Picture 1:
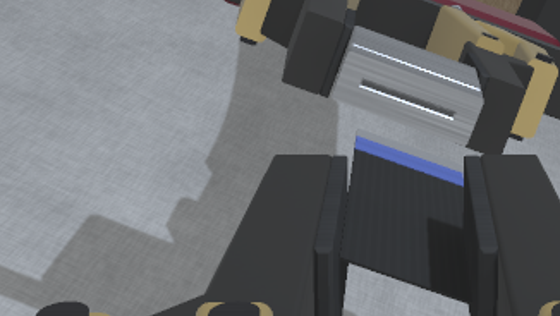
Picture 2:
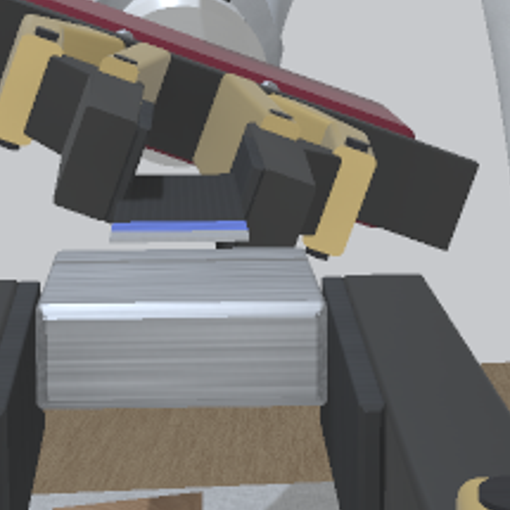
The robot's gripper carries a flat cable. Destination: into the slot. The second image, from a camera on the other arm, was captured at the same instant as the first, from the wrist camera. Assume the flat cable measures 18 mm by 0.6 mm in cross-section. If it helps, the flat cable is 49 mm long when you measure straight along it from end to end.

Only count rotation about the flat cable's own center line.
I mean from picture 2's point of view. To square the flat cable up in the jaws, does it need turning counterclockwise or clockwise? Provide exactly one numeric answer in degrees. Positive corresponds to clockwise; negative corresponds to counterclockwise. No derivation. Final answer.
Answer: +20
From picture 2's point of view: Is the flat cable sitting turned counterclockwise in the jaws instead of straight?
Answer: yes
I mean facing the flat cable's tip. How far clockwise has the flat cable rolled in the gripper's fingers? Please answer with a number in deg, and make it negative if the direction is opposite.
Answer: -20
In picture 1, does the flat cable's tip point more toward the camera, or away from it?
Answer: away
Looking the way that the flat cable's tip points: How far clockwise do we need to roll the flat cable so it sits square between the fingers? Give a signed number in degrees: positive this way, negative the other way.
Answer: -20
